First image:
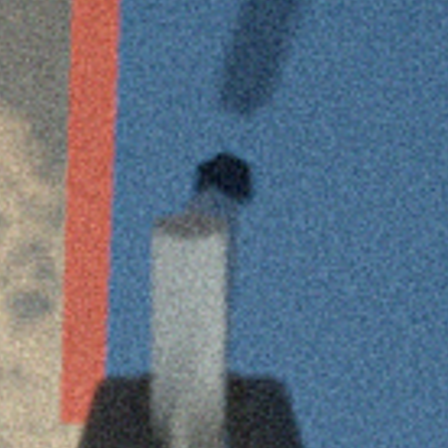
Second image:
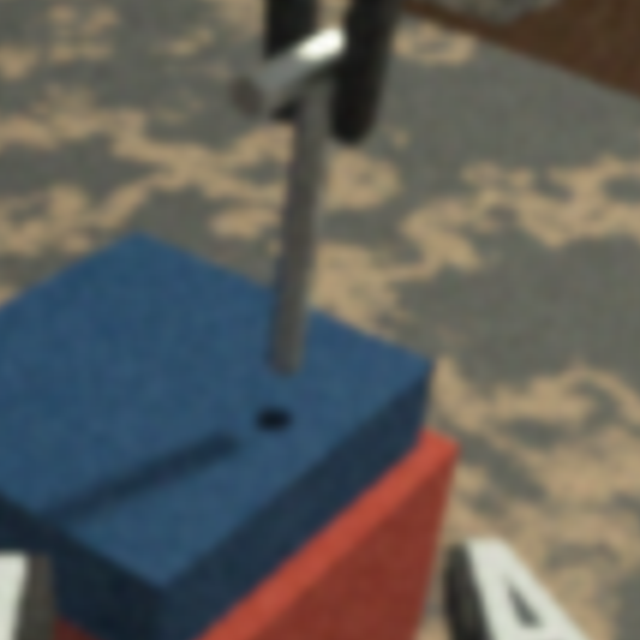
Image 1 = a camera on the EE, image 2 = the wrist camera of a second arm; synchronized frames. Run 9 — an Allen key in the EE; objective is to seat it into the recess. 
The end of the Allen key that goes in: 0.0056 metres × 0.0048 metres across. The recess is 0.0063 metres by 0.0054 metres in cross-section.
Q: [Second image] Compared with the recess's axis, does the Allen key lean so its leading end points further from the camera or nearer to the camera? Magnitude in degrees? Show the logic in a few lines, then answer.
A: Leading end at (282, 367)
50 mm back along its center line: (325, 50)
If it were straight, that would be at (317, 42)
The difference has a component of 6.6 px nearer to the camera
At about 2.7 px/mm, that's 6.6 / 2.7 = 2.4 mm
Its rear end leans asin(2.4 / 50) = 3° that way, so its leading end points further from the camera
So: Further, 3°

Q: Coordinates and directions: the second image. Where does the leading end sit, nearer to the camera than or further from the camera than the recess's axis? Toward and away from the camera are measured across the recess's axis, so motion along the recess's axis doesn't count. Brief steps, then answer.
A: The second image: leading end at (282, 367), recess at (270, 418)
The first image: leading end at (212, 214), recess at (225, 181)
Let g be the gap along the axis, d the offset away from the second image's camera, and s the offset to the right in the second image
s ≈ 0.8 mm
In the second image it looks 7.6 mm out along the axis: 0.81 g + 0.59 d = 7.6
In the first image it looks 3.0 mm out along the axis: 0.36 g + 0.83 d + 0.42 s = 3.0
Solving: g = 10.3 mm, d = -1.3 mm
So: Nearer
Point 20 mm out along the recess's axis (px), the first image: (228, 263)
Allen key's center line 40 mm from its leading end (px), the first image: (193, 398)
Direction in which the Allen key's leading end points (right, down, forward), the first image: [0.05, -0.35, 0.93]
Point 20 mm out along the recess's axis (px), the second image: (283, 305)
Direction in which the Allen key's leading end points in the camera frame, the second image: [-0.08, 0.73, 0.68]
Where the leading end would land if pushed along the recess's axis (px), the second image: (275, 423)
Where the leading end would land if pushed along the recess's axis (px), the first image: (211, 175)

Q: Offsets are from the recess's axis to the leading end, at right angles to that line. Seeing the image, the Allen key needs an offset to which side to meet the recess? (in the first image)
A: The right

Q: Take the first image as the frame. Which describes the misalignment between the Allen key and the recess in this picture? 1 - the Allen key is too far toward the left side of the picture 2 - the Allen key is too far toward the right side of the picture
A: 1
